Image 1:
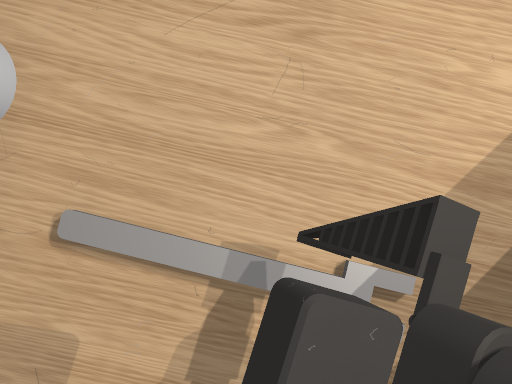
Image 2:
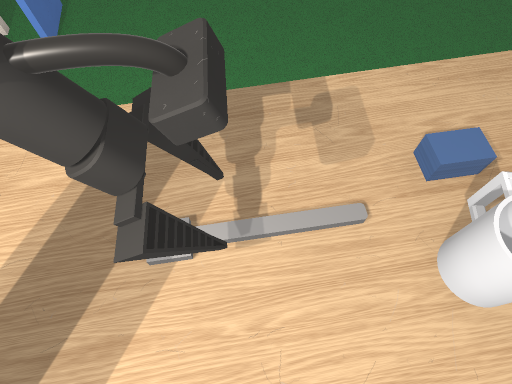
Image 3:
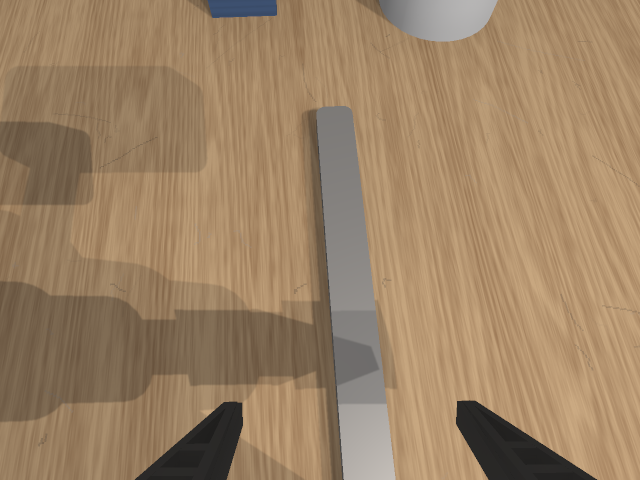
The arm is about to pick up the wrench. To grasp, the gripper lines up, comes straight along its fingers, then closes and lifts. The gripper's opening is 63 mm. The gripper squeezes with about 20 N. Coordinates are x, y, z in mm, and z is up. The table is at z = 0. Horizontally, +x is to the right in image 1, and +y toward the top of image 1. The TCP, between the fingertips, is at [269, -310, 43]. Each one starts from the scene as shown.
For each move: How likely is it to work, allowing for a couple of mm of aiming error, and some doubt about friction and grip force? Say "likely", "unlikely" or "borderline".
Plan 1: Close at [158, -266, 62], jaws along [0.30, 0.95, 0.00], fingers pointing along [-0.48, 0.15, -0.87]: unlikely
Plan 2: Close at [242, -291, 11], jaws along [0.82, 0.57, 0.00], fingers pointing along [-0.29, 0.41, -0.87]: unlikely
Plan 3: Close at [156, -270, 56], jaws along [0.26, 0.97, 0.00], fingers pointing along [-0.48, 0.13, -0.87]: unlikely
